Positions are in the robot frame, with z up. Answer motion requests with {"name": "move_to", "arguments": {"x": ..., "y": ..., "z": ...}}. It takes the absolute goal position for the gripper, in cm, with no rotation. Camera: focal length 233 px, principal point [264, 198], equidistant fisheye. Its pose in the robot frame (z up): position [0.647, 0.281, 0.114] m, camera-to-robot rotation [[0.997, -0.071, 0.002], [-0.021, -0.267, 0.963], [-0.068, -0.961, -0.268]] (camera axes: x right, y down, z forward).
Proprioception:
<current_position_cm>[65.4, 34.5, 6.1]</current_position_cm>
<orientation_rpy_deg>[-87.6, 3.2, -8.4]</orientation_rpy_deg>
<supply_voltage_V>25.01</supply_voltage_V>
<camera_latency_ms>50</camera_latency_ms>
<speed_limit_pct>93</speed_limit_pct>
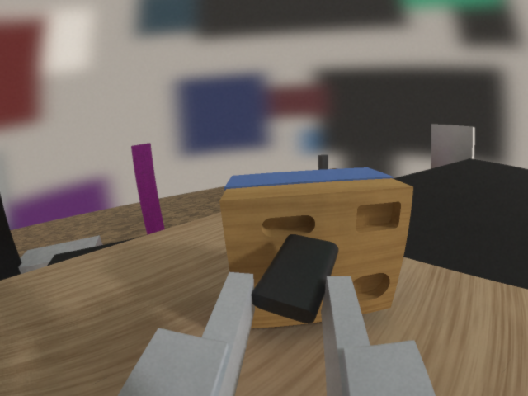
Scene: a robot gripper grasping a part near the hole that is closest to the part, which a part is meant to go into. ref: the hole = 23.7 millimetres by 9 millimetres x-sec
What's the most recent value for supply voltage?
25.01 V
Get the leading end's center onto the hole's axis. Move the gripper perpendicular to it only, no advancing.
{"name": "move_to", "arguments": {"x": 64.5, "y": 34.5, "z": 6.7}}
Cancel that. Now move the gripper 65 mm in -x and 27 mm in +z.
{"name": "move_to", "arguments": {"x": 58.9, "y": 34.5, "z": 8.8}}
